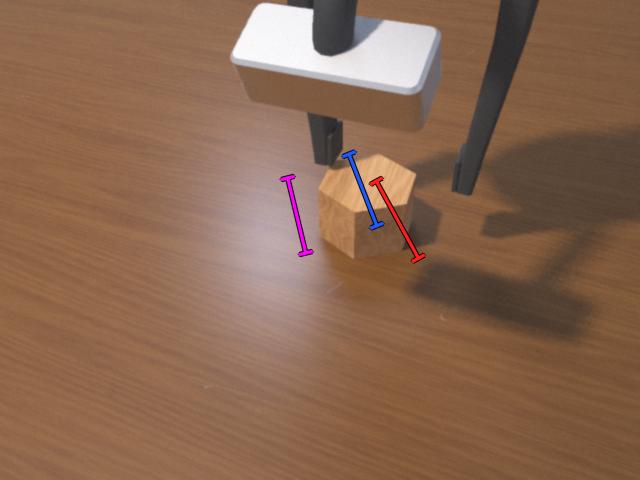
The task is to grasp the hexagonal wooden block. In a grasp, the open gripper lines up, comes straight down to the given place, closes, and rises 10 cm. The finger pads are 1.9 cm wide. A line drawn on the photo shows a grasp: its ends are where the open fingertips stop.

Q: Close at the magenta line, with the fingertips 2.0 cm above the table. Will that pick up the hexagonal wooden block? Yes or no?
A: No
